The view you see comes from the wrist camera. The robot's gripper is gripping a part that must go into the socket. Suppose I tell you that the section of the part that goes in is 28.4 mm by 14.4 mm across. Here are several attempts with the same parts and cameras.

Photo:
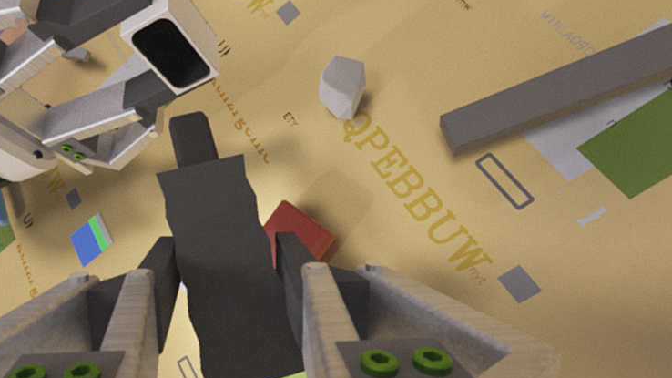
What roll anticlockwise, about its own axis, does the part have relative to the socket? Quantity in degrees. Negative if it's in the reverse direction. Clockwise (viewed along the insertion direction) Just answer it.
-28.9
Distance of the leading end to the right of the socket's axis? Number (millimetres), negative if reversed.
5.6
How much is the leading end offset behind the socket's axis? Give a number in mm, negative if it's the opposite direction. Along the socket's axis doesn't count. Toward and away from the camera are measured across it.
11.8
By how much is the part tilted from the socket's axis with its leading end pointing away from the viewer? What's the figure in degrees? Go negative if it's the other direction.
-8.9
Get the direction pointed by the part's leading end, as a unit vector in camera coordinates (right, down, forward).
[-0.26, -0.91, 0.31]

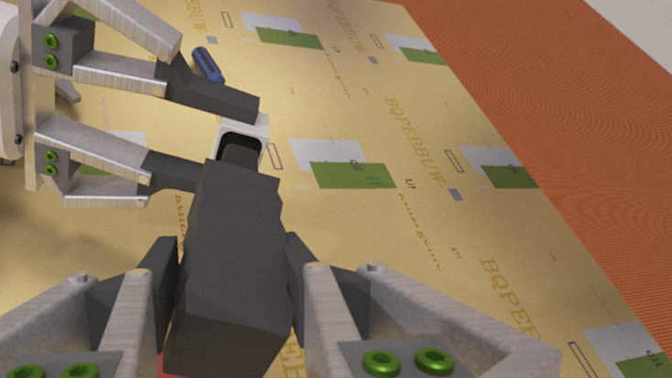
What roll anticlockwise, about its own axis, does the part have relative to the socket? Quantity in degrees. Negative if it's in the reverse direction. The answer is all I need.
-2.5
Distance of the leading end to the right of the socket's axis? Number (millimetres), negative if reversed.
-0.2
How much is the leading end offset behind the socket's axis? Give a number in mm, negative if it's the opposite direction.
0.3
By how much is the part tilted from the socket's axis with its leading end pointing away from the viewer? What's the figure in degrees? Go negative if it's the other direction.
-1.5
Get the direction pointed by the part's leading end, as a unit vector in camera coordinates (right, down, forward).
[0.03, -0.62, 0.79]

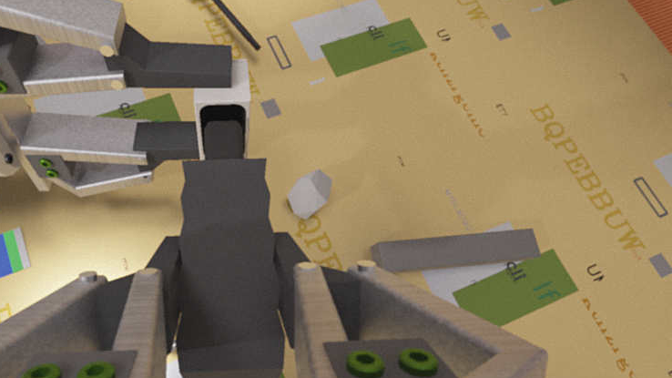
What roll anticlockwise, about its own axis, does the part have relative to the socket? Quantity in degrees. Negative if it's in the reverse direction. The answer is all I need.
0.0
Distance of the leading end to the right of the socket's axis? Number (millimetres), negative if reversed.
0.0
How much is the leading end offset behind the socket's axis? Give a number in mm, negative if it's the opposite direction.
0.0
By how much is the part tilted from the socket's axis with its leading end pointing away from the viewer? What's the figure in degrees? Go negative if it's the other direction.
0.0
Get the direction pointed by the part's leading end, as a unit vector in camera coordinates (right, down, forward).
[-0.04, -0.84, 0.54]

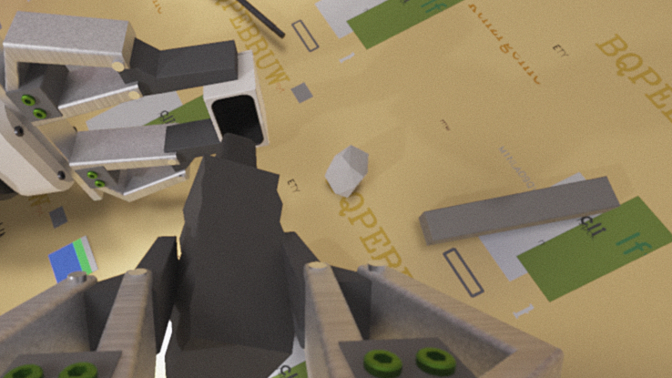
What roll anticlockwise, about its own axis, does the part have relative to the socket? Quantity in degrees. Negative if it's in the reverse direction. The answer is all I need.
-32.4
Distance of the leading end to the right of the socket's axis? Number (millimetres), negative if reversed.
-4.6
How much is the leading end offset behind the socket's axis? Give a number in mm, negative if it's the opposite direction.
5.3
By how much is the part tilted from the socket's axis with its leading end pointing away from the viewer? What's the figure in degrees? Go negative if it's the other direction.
11.6
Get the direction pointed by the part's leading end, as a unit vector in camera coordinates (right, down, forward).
[0.01, -0.72, 0.70]

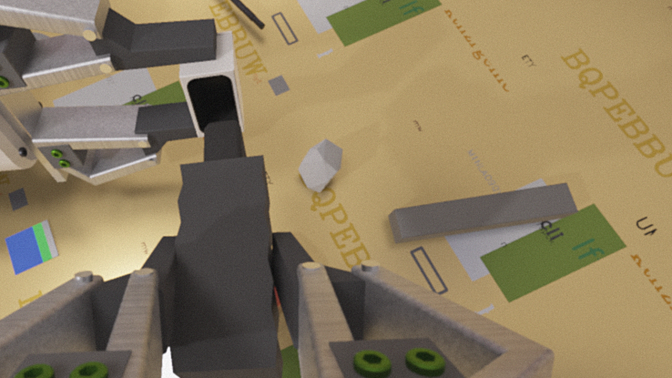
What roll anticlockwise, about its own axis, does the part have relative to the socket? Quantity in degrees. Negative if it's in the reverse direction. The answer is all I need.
0.6
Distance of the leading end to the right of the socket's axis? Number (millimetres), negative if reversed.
4.9
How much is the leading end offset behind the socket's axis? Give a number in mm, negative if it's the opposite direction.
3.9
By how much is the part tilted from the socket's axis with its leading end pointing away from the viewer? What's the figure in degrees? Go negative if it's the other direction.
0.3
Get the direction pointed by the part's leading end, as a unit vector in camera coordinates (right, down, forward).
[-0.02, -0.84, 0.54]

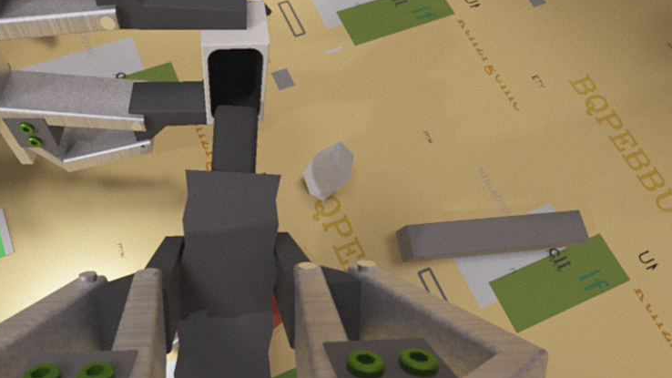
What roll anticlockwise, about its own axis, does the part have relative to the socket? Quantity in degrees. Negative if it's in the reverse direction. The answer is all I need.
-0.9
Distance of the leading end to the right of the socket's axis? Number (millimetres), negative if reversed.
-0.3
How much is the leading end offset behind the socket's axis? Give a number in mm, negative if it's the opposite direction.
4.6
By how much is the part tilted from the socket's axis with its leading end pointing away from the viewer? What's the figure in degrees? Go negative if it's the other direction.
-30.6
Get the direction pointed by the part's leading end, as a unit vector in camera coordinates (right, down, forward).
[0.05, -1.00, 0.03]
